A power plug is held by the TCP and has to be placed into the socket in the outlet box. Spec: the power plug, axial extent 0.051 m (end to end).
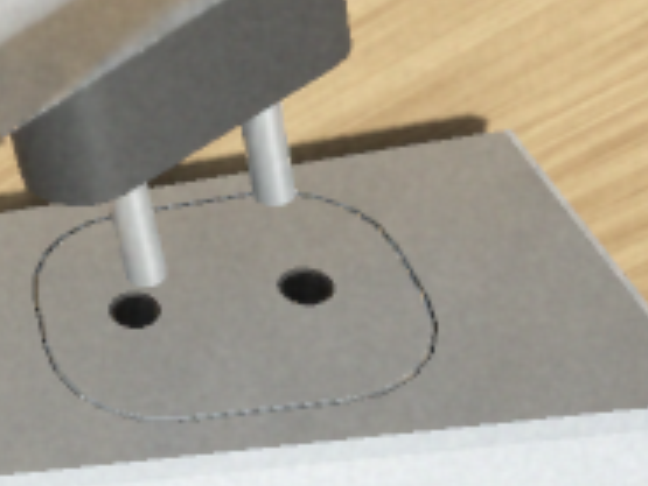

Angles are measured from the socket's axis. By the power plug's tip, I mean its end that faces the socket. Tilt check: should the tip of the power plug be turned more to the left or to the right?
left

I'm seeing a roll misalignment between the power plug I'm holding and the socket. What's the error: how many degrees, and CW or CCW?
31° CCW

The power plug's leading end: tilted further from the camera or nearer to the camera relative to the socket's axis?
nearer
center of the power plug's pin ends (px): [211, 237]
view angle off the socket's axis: 42°
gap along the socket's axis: 10.3 mm
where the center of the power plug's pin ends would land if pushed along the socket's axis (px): [217, 298]
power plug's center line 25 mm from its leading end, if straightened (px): [194, 66]
